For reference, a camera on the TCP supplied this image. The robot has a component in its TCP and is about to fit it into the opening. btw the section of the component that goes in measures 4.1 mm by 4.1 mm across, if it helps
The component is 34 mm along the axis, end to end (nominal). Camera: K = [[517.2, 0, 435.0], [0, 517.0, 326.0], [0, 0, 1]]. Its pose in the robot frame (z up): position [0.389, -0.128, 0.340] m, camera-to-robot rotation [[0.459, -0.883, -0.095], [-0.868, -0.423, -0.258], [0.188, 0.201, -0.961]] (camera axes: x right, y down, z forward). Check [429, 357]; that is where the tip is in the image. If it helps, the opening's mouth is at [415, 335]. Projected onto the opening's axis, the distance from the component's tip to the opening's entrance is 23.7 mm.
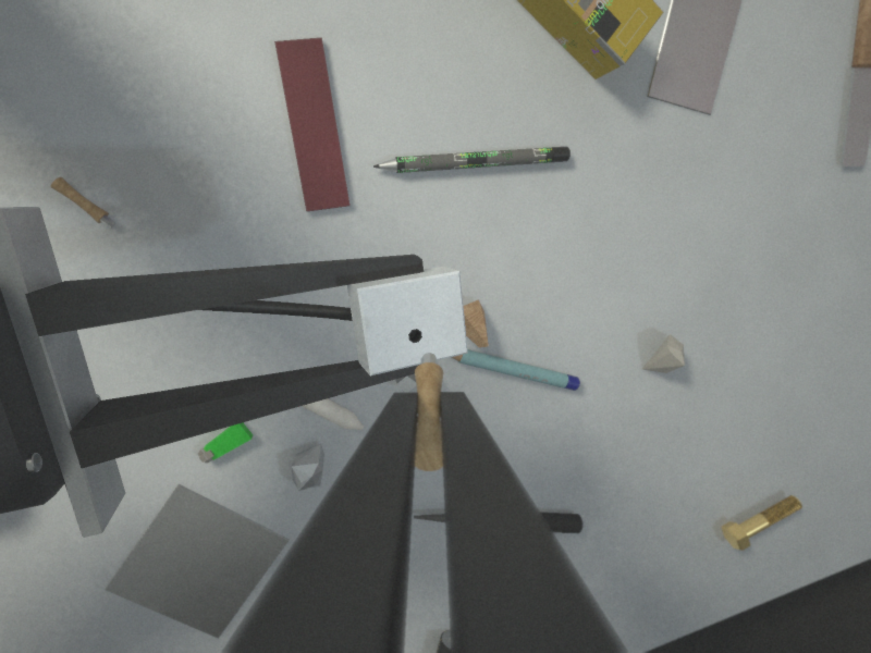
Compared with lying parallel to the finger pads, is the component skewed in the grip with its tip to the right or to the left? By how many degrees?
0°
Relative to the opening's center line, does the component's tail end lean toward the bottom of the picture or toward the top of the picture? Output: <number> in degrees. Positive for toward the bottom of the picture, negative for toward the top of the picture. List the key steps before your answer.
Tip at [429, 357]
30 mm back along its center line: [429, 446]
If it were straight, that would be at [477, 392]
The difference has a component of 56.1 px toward the bottom of the picture
At about 4.17 px/mm, that's 56.1 / 4.17 = 13.5 mm
Its tail end leans asin(13.5 / 30) = 27° that way, so its tip points toward the top of the picture
Final answer: 27
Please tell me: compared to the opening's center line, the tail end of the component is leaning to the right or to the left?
left
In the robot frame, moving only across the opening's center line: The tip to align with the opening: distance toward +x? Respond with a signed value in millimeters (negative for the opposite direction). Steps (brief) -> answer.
Move to the right ≈ 4.3 mm, along [0.46, -0.87, -0.18]
Move toward the bottom of the picture ≈ -0.4 mm, along [-0.88, -0.47, -0.01]
x: 4.3 × 0.46 + -0.4 × -0.88 = 2.3 mm
Final answer: 2.3
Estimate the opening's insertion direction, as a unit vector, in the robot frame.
[-0.08, 0.17, -0.98]
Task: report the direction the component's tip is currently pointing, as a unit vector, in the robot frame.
[0.48, 0.08, -0.87]
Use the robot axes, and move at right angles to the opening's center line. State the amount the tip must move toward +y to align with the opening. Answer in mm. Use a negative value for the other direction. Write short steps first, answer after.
Move to the right ≈ 4.3 mm, along [0.46, -0.87, -0.18]
Move toward the bottom of the picture ≈ -0.4 mm, along [-0.88, -0.47, -0.01]
y: 4.3 × -0.87 + -0.4 × -0.47 = -3.6 mm
Final answer: -3.6
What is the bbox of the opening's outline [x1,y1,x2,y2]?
[408, 328, 422, 343]
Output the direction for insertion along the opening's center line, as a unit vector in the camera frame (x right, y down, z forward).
[-0.37, -0.20, 0.91]
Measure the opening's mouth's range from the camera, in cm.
16.5 cm
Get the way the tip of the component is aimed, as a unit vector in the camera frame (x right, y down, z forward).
[-0.01, -0.63, 0.78]
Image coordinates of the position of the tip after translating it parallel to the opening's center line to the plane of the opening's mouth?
[402, 338]
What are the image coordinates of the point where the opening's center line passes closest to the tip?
[443, 354]
